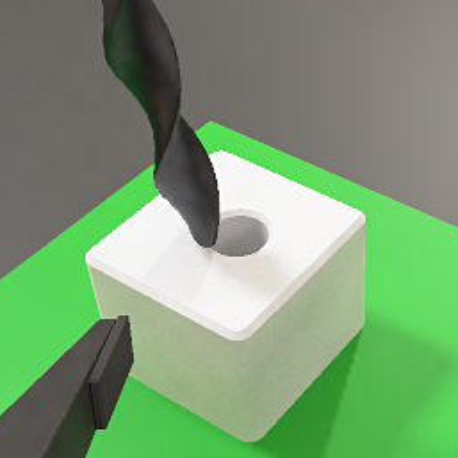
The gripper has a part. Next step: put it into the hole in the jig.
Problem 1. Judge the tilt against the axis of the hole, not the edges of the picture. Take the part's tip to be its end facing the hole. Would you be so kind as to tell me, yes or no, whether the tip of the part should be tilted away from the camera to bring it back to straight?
No
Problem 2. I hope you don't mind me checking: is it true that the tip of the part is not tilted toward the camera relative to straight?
Yes
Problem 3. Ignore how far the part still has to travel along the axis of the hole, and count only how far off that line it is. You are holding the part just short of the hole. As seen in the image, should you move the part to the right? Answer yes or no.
Yes
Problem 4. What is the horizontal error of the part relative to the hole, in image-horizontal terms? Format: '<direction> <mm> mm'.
left 6.9 mm
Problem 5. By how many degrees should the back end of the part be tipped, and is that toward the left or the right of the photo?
8°, toward the right.
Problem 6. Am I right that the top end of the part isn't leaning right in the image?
Yes
